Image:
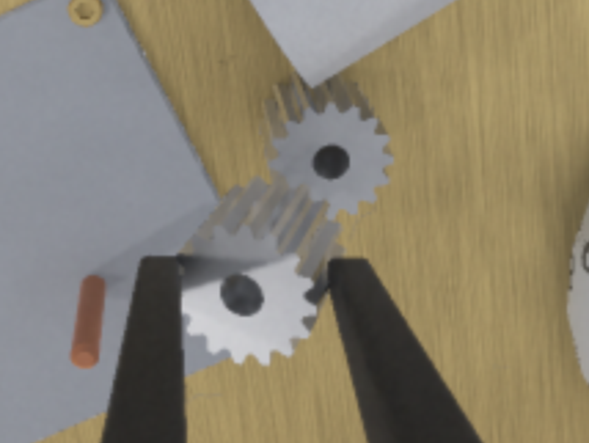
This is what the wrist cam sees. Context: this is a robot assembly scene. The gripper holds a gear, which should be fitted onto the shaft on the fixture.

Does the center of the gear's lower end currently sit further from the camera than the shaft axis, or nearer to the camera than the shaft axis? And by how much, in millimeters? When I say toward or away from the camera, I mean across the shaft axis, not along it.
26.1 mm nearer
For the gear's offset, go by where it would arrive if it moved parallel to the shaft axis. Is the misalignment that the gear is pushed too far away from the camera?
No
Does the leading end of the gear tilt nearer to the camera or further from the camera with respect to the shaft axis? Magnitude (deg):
3° further
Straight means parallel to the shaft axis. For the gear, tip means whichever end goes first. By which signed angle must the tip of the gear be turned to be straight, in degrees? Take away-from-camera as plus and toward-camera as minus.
-3°
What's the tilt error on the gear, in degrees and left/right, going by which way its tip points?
21° right
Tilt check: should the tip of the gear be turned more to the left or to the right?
left
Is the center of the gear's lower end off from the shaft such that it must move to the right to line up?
no
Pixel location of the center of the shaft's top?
(84, 359)
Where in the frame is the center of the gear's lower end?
(277, 238)
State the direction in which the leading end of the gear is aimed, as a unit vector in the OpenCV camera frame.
[0.35, -0.22, 0.91]
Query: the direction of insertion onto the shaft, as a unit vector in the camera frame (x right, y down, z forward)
[0.00, -0.27, 0.96]
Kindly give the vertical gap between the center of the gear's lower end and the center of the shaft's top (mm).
7.9
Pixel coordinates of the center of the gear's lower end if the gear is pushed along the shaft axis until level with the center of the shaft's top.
(272, 216)
